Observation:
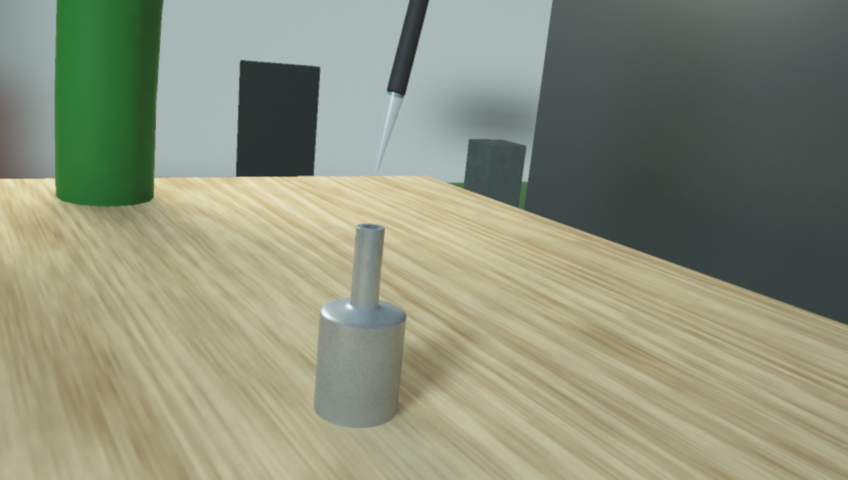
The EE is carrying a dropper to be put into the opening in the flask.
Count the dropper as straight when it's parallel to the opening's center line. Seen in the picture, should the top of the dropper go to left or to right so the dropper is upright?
left
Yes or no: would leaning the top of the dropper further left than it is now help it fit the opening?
yes
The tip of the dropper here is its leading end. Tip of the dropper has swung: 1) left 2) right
1
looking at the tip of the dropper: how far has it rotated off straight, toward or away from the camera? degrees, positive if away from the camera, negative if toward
-16°
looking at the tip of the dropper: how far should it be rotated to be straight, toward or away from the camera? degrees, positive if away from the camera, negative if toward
+16°
